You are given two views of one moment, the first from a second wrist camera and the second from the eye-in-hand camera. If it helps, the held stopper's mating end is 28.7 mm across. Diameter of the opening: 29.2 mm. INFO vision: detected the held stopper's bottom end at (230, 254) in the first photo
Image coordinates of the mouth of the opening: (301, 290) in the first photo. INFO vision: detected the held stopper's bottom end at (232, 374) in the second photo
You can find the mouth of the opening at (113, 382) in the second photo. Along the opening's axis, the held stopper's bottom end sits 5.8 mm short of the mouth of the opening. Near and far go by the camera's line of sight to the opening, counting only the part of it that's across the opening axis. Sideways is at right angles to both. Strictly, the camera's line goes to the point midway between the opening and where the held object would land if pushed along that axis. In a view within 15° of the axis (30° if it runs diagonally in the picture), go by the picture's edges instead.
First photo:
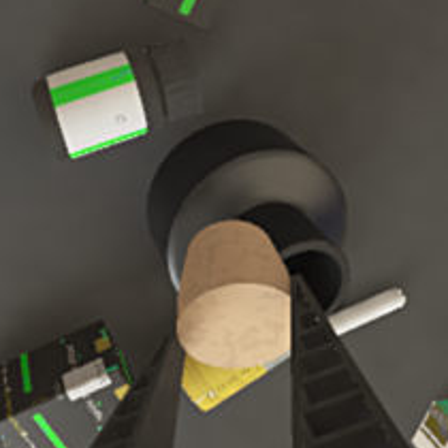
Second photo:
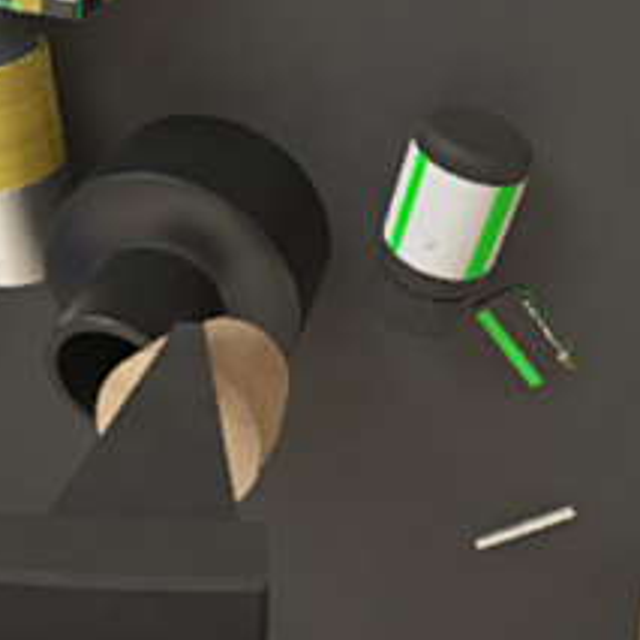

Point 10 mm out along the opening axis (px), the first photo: (315, 307)
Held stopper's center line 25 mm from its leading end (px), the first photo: (239, 321)
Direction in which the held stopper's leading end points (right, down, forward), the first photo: [-0.22, -0.60, 0.77]
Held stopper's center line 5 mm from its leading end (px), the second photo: (223, 384)
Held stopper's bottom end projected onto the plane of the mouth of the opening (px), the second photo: (241, 356)
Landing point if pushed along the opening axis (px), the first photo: (223, 244)

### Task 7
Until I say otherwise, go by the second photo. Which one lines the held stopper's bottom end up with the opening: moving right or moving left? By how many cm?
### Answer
Left, 2.1 cm

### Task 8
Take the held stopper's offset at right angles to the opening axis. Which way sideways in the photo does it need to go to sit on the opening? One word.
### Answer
left

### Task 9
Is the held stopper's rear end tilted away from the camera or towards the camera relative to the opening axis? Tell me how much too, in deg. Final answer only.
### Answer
Towards, 14 degrees

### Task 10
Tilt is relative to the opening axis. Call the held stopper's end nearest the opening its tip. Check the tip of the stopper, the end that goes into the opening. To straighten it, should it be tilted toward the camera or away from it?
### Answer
Toward the camera

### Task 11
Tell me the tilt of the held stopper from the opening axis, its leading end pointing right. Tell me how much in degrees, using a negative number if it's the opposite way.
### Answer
10

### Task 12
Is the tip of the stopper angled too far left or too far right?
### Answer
Too far right

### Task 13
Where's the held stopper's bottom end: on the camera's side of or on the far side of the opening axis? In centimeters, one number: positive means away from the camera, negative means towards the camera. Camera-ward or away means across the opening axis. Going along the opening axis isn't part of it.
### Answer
-2.6

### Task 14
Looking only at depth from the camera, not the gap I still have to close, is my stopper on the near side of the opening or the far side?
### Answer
It's on the near side.

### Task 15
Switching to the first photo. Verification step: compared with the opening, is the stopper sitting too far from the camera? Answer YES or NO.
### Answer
NO

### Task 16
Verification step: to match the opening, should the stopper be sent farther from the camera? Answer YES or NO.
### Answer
YES
